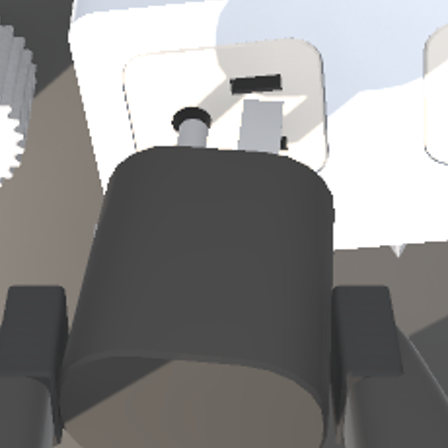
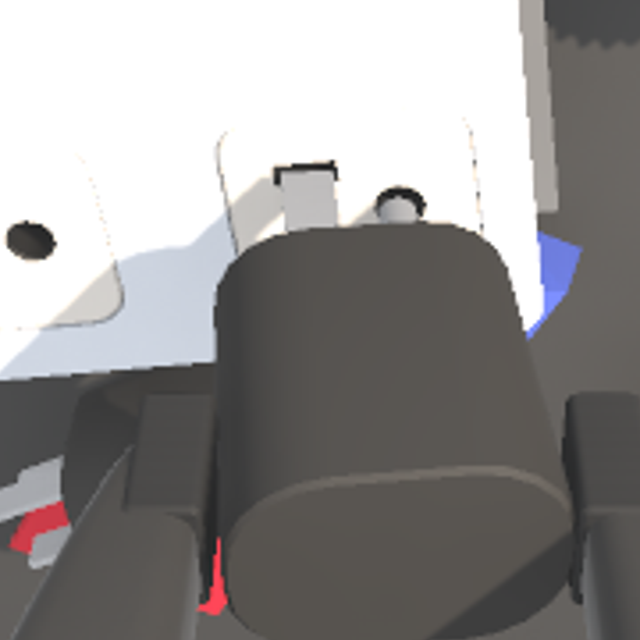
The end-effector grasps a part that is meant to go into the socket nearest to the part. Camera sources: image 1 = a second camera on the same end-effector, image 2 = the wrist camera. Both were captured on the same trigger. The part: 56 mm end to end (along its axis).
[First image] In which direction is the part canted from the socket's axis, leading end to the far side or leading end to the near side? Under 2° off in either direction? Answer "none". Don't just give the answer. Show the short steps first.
If it were straight, the part would be seen about 40° from end-on
It's seen about 40° from end-on
Its tail end leans 40 - 40 = 0°
So: none
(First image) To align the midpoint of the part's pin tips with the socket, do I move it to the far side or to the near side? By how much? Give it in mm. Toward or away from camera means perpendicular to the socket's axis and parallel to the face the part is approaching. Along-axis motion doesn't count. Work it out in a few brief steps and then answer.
The first image: leading end at (230, 131), socket at (227, 118)
The second image: leading end at (349, 214), socket at (353, 211)
Let g be the gap along the axis, d the offset away from the first image's camera, and s the offset to the right in the first image
s ≈ 0.4 mm
In the first image it looks 2.0 mm out along the axis: 0.63 g + 0.78 d = 2.0
In the second image it looks 0.4 mm out along the axis: 0.6 g - 0.79 d + 0.07 s = 0.4
Solving: g = 1.9 mm, d = 1.0 mm
So: 1.0 mm to the near side
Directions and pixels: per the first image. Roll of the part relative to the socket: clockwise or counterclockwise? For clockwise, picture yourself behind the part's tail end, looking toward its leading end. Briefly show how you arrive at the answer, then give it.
Across its leading end, its midline runs from (179, 127) to (281, 134)
Matched to the socket, that would run from (180, 132) to (281, 130)
So it's rolled about 7° clockwise
So: clockwise
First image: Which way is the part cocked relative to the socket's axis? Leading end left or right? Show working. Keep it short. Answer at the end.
Leading end at (230, 131)
50 mm back along its center line: (195, 382)
If it were straight, that would be at (240, 382)
The difference has a component of 44.9 px left
At about 7.85 px/mm, that's 44.9 / 7.85 = 5.7 mm
Its tail end leans asin(5.7 / 50) = 7° that way, so its leading end points right
So: right
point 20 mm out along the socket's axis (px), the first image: (231, 204)
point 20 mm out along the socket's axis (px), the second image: (349, 316)
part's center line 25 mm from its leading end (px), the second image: (369, 348)
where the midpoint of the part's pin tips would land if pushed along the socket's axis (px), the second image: (350, 204)
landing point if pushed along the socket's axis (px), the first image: (230, 123)
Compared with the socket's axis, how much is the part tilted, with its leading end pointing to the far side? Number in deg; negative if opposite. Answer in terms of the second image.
1
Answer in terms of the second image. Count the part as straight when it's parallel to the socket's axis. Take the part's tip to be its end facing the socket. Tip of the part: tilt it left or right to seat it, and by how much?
Right by 7°
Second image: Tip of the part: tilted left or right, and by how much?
Left by 7°
